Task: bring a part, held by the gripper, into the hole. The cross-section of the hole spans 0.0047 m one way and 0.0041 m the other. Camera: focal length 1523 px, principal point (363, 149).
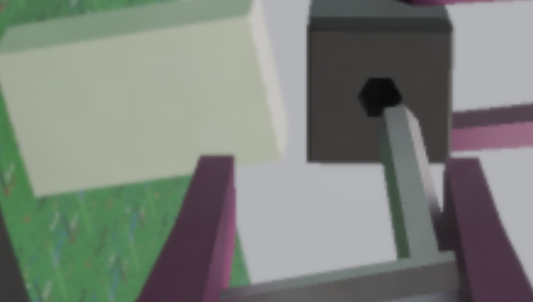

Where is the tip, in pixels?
(397, 123)
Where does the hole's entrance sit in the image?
(379, 97)
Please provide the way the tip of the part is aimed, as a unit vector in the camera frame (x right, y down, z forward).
[-0.03, -0.28, 0.96]
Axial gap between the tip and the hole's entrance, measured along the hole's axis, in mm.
Can't tell exactly when looking along the axis: roughly 6 to 22 mm. A side view would help.
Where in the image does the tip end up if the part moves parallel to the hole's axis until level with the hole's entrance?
(393, 96)
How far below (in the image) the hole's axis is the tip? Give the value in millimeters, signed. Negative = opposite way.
-0.1
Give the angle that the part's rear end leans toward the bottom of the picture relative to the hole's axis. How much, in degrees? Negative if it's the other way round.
+1
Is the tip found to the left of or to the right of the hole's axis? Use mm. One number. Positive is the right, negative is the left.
+1.4
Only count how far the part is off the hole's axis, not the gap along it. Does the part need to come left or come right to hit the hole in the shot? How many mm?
Left, 1.4 mm
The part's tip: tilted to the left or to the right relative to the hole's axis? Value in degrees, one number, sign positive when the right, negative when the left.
-1
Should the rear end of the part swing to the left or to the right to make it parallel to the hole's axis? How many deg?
1° left
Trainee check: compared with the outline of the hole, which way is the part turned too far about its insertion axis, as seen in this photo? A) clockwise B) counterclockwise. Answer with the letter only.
B
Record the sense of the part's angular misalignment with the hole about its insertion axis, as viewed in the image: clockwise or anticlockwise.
anticlockwise
